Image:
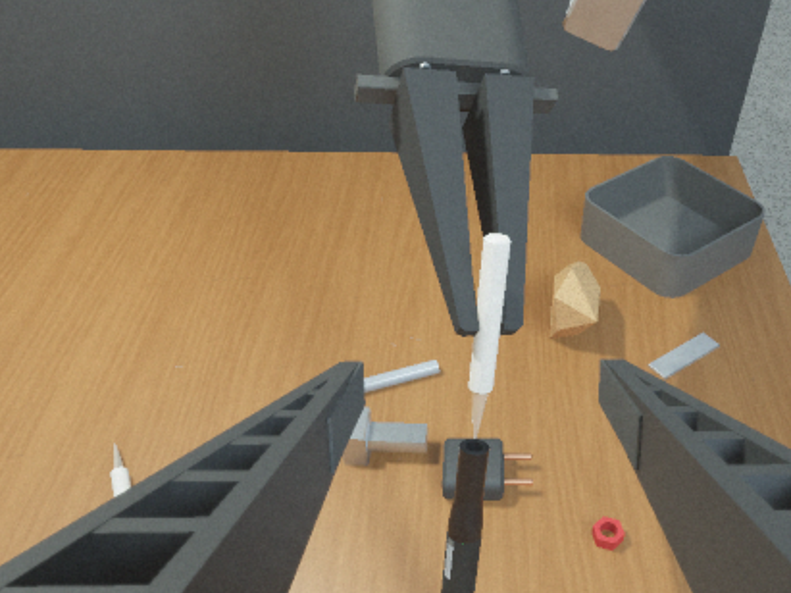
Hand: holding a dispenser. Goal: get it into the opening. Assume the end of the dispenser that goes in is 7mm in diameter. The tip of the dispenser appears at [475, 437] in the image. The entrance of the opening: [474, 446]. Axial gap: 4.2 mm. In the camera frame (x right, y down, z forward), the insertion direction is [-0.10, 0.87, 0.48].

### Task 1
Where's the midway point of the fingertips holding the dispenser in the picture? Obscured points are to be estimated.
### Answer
[489, 333]

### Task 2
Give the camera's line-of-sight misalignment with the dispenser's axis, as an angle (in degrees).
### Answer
58°

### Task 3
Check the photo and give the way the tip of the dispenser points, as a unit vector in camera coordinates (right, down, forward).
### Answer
[-0.10, 0.87, 0.48]

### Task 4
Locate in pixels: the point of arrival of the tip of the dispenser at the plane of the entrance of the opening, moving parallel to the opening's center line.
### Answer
[474, 445]

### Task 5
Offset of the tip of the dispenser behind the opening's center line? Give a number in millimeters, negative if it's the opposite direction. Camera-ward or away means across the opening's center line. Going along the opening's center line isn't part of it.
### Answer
0.7

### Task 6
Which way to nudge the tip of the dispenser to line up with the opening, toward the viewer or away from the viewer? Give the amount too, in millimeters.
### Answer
Toward, 0.7 mm

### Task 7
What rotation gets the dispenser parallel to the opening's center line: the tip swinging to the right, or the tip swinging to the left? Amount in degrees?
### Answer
0°
